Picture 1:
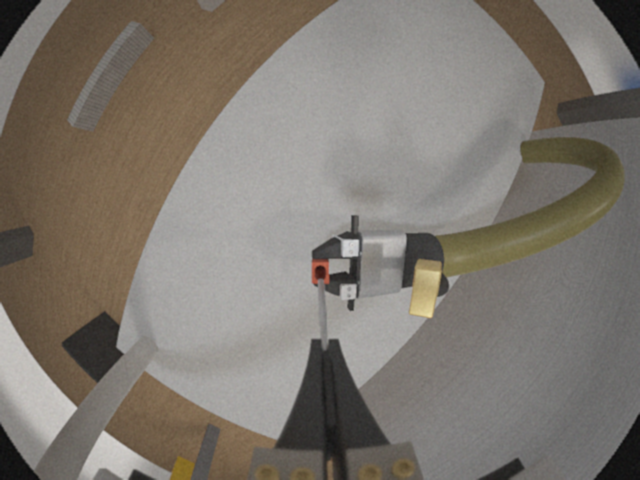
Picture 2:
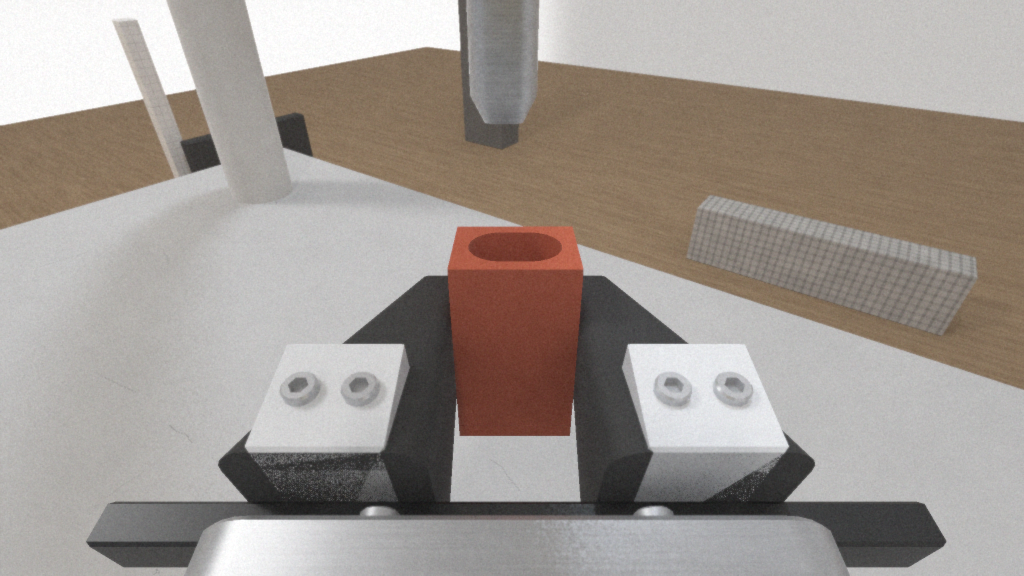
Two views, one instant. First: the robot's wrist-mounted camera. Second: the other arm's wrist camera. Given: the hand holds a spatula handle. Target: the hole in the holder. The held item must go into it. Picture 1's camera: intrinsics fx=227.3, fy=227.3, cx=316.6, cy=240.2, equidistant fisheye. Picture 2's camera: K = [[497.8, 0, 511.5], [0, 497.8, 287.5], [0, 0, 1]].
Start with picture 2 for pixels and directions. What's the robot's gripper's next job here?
It's lined up and straight, so guide it straight in.
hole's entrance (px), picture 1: [320, 273]
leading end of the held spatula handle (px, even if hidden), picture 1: [320, 282]
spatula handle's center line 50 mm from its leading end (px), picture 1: [322, 307]
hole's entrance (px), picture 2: [515, 246]
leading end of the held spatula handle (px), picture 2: [503, 121]
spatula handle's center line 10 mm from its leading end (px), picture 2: [503, 52]
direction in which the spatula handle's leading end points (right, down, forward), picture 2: [0.00, 0.86, 0.51]
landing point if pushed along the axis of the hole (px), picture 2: [504, 246]
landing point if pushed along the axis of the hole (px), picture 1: [320, 274]
